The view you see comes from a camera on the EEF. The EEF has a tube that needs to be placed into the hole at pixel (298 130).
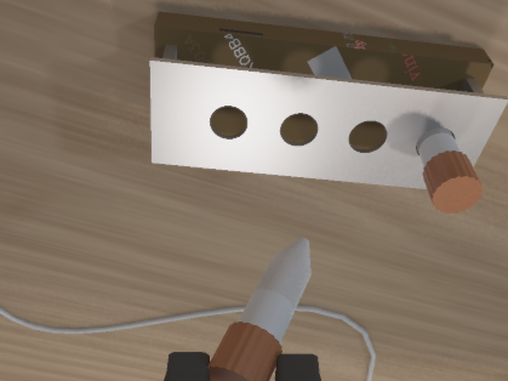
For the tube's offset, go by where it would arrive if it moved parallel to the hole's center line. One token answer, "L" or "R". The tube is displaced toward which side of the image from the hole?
L

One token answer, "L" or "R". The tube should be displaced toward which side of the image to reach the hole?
R

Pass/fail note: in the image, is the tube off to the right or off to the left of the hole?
Off to the left

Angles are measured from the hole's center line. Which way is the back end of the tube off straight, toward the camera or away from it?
Away from the camera, by 2°.

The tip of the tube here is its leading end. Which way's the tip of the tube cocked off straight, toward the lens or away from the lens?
Toward

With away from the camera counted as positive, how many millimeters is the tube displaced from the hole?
7 mm

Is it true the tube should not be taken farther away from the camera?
Yes

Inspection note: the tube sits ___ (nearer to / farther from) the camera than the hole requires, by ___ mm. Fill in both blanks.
Farther from, 7 mm

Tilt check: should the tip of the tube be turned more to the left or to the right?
left
